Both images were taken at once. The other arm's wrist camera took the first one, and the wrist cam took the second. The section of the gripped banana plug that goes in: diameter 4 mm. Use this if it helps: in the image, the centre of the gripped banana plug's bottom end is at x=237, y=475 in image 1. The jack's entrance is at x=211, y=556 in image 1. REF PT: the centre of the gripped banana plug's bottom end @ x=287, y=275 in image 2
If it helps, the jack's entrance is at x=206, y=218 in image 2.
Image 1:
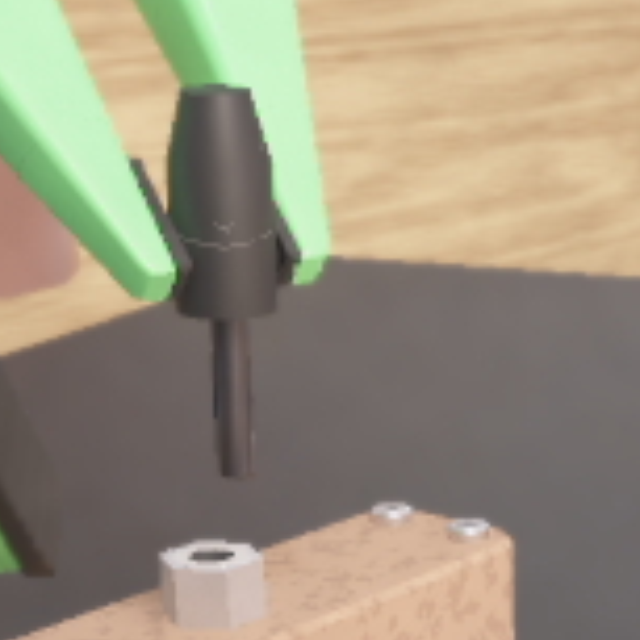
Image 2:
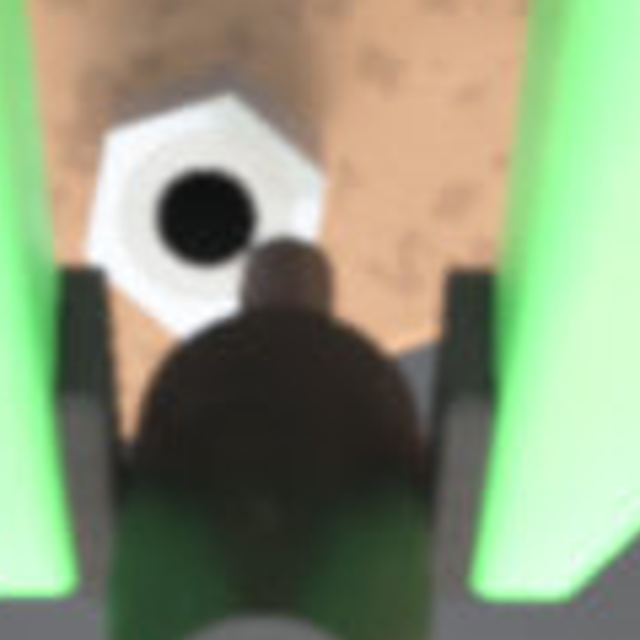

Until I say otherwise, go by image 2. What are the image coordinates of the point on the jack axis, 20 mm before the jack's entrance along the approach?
x=194, y=361
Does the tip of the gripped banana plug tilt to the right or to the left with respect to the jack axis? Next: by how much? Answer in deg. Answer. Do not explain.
Right, 1 degree
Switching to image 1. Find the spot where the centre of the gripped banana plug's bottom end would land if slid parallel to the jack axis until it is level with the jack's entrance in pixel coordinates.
x=241, y=550
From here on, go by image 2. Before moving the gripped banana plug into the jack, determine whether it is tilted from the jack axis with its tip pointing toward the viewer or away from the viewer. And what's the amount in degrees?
Toward, 3 degrees
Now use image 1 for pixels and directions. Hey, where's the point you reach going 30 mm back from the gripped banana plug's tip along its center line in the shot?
x=220, y=189
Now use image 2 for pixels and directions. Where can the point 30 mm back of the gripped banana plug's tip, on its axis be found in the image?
x=270, y=583
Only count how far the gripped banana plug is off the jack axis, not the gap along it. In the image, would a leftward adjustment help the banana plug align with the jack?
Yes
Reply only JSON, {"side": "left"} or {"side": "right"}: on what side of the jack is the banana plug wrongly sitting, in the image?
{"side": "right"}
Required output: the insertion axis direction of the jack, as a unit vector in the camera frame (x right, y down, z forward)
[-0.02, -0.43, 0.90]
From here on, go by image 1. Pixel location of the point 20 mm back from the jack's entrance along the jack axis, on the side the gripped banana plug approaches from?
x=198, y=370
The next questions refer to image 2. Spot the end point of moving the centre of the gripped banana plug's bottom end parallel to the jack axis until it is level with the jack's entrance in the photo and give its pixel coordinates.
x=287, y=221
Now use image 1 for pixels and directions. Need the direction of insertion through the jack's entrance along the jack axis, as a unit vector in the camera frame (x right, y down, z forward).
[-0.01, 0.93, 0.36]
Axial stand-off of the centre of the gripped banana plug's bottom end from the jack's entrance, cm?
0.83 cm
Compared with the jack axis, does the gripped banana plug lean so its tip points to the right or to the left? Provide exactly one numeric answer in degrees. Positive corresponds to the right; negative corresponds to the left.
0
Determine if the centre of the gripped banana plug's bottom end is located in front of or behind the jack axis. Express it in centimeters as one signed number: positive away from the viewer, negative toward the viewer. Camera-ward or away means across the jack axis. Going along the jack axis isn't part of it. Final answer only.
0.15
